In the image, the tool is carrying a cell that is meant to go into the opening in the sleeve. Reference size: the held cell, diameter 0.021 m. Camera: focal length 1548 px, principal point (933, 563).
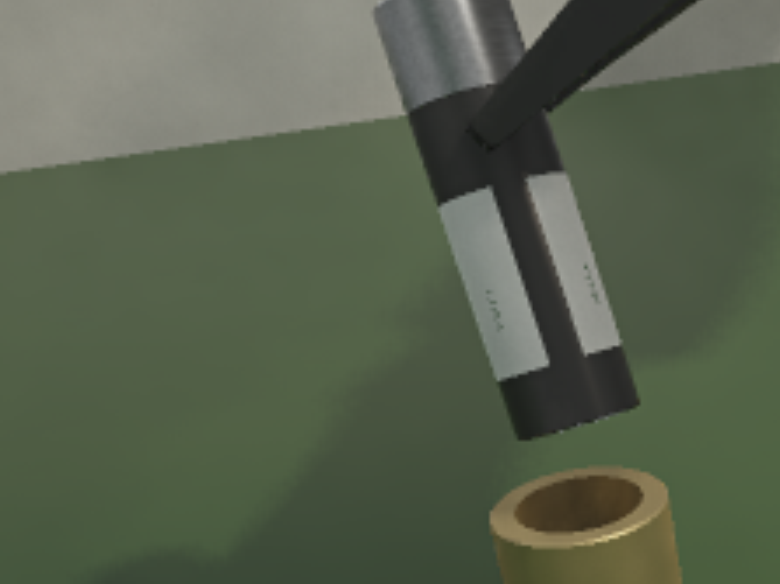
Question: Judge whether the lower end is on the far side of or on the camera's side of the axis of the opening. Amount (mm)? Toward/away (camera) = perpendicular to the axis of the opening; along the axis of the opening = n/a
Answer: camera's side, 1.5 mm

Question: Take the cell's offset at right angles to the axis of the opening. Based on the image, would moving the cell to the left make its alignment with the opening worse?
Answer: No

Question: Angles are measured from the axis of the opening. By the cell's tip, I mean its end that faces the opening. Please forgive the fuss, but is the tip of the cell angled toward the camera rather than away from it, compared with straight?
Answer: Yes

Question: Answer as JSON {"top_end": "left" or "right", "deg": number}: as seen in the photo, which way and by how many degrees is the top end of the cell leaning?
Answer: {"top_end": "left", "deg": 7.8}

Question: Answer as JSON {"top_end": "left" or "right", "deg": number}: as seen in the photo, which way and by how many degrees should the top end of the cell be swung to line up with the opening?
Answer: {"top_end": "right", "deg": 7.8}
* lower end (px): (580, 423)
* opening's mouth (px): (579, 503)
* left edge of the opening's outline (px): (514, 514)
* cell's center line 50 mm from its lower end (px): (480, 123)
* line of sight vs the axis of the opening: 65.1°
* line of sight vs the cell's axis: 88.2°
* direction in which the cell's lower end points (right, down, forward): [0.28, 0.94, 0.18]
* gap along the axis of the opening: 15.0 mm
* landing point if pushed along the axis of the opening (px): (595, 504)
